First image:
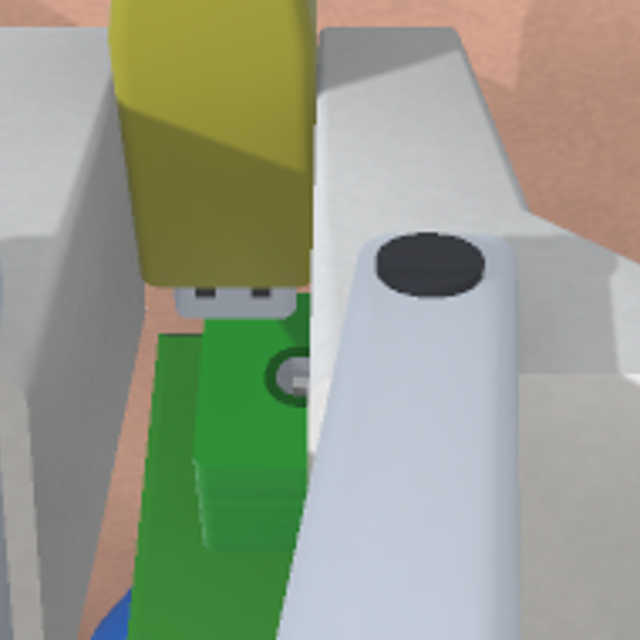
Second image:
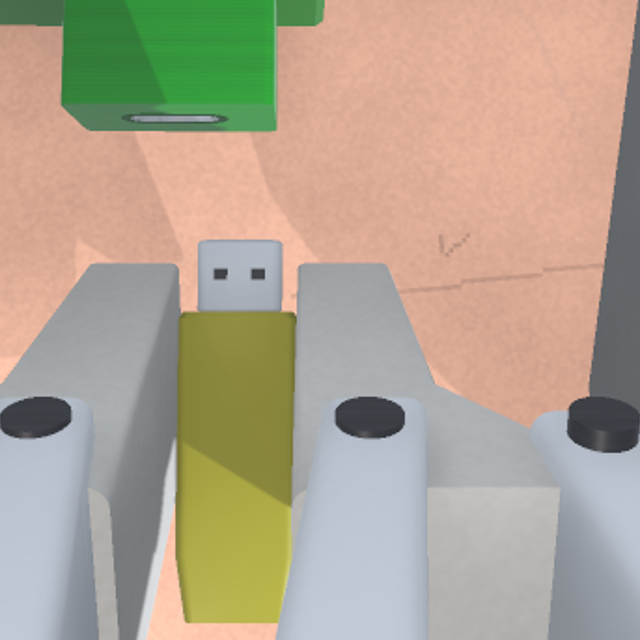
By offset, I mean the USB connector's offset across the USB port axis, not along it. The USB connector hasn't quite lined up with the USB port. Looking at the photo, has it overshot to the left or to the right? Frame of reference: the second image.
It has overshot to the right.

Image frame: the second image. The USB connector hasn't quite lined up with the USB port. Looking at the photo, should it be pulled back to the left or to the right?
It should be pulled back to the left.

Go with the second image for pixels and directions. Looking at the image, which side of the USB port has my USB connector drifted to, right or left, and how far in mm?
Right, 6.6 mm

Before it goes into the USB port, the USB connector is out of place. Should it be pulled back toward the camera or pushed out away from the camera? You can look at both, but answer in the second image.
Pushed out

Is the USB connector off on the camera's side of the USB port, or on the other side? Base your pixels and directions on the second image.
the camera's side

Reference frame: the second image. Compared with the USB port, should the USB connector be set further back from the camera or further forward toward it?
Further back
